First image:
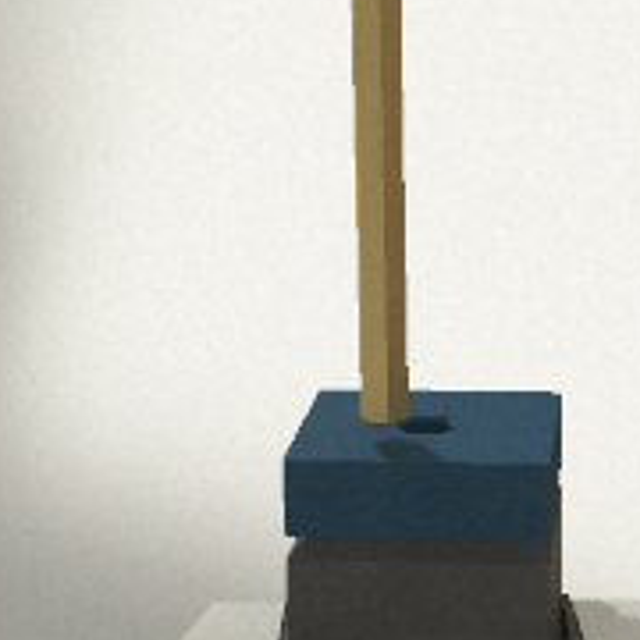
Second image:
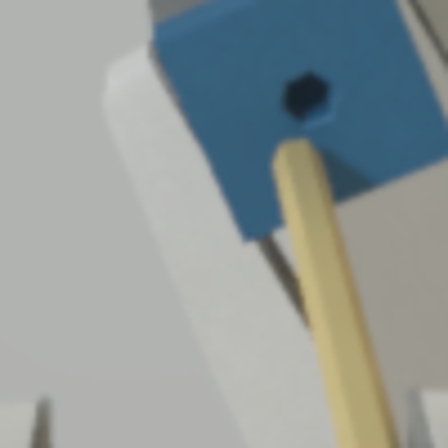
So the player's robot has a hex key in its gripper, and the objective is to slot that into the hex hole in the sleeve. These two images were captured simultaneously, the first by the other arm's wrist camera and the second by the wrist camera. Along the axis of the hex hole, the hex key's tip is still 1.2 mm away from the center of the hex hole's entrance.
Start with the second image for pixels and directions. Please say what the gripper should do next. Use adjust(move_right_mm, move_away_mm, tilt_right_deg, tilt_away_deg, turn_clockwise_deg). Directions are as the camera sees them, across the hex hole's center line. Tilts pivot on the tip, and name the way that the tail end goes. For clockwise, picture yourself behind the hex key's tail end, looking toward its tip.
adjust(1.8, -3.3, 0, 0, -15)
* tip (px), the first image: (384, 419)
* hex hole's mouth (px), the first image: (428, 424)
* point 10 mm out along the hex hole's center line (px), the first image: (425, 265)
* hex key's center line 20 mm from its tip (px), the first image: (377, 88)
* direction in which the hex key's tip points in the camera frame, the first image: [0.02, 0.97, 0.25]
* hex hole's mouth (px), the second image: (309, 99)
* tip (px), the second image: (296, 159)
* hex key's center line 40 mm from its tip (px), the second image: (358, 401)
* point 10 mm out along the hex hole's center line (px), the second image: (322, 147)
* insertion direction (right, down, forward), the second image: [-0.03, -0.28, 0.96]
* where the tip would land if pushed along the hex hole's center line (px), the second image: (294, 153)
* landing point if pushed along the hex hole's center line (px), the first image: (385, 438)
